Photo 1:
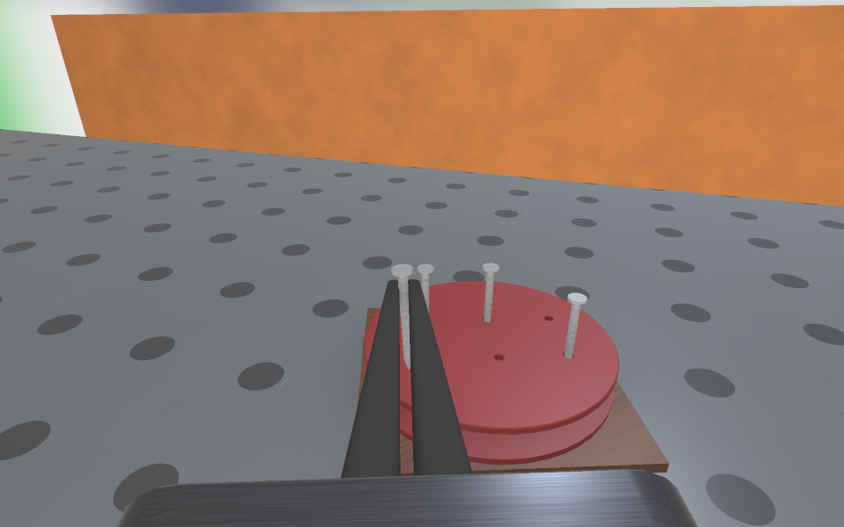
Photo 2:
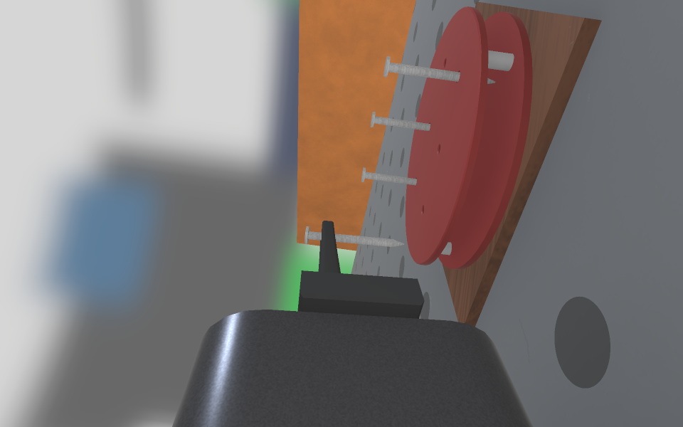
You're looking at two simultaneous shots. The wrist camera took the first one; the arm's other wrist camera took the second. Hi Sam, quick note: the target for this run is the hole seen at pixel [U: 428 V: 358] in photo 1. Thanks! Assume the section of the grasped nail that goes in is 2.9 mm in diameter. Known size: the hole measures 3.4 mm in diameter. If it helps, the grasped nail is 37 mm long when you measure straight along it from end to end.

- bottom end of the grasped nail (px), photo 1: (409, 369)
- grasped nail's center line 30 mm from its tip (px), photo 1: (403, 289)
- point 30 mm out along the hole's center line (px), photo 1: (429, 285)
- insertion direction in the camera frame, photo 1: [0.00, 0.90, 0.43]
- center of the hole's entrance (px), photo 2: (422, 209)
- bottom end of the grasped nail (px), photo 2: (404, 244)
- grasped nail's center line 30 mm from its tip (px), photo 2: (323, 236)
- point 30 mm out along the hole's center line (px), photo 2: (347, 199)
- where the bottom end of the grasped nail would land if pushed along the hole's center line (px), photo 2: (423, 246)
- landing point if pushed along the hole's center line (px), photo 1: (409, 386)

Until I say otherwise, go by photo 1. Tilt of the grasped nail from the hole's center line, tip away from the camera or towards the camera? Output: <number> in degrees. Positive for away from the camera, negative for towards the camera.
0

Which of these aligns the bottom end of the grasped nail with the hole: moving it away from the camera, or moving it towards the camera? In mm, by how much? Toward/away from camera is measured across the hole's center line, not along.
away, 15.3 mm

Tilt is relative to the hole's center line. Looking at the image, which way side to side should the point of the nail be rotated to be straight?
Left

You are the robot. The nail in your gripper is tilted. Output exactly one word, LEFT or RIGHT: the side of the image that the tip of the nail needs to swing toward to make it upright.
LEFT

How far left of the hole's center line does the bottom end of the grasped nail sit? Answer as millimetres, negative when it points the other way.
6.7
